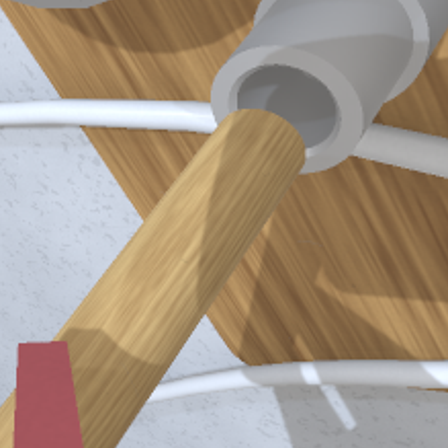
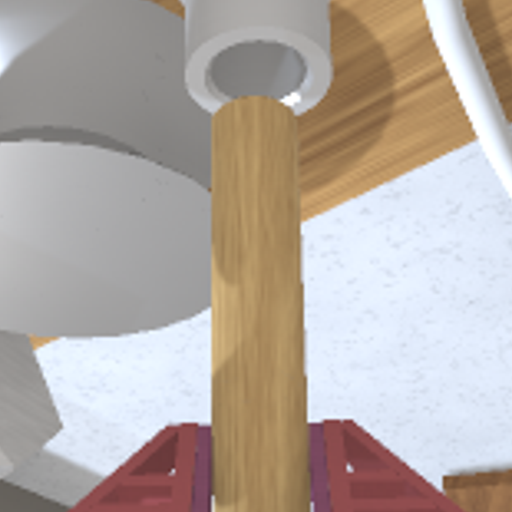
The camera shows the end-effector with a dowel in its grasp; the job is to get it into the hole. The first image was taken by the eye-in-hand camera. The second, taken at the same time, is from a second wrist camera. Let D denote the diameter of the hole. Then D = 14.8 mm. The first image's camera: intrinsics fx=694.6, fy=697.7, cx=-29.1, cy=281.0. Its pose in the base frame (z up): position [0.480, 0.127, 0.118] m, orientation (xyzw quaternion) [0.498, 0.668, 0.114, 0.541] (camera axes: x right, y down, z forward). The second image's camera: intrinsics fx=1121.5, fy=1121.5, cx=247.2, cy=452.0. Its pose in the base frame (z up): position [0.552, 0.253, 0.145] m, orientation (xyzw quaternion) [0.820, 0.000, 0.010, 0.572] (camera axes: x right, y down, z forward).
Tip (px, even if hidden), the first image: (262, 142)
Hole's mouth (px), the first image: (281, 113)
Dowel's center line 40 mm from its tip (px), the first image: (115, 346)
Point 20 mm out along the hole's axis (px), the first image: (218, 200)
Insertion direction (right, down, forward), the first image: [0.61, -0.69, 0.39]
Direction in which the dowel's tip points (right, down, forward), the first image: [0.61, -0.69, 0.39]
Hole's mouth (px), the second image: (258, 77)
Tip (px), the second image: (254, 118)
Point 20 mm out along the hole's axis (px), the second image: (261, 189)
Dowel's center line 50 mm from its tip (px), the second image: (260, 427)
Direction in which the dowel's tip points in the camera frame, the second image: [-0.01, -0.94, 0.35]
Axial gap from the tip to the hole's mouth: 0.78 cm
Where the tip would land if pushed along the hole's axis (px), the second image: (253, 76)
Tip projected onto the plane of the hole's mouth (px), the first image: (285, 110)
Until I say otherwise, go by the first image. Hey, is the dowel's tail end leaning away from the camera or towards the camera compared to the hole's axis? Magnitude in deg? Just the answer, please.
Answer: 0°
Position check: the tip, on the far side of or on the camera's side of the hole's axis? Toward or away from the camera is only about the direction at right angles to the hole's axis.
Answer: Camera's side
